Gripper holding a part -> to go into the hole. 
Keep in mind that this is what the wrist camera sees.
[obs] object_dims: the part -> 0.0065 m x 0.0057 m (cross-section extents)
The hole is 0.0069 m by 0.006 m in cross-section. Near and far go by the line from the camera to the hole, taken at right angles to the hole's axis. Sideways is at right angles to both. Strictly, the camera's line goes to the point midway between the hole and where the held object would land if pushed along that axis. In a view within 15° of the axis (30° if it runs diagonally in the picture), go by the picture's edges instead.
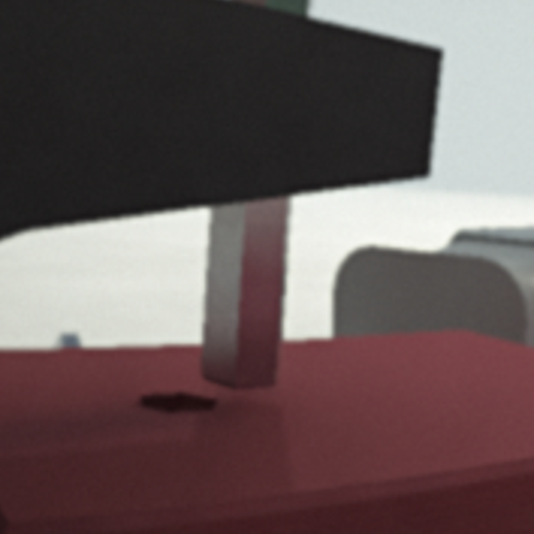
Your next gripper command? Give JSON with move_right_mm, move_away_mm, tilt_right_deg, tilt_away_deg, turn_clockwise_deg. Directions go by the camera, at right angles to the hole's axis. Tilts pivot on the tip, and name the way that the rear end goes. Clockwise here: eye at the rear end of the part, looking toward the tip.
{"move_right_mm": -4.9, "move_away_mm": -0.8, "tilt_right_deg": -2, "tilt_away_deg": 5, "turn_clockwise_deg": -2}
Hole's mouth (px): [176, 402]
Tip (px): [241, 378]
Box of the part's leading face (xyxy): [201, 367, 280, 390]
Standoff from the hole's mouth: 1.7 mm
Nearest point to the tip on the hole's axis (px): [176, 379]
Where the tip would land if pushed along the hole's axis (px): [241, 401]
